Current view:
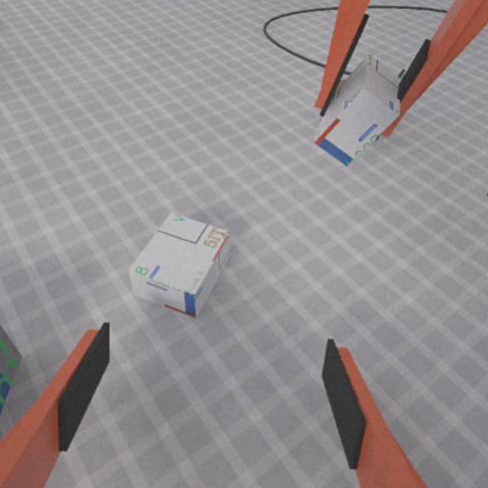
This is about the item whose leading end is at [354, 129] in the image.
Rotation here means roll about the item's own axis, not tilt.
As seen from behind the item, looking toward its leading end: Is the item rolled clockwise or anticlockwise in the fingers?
Anticlockwise
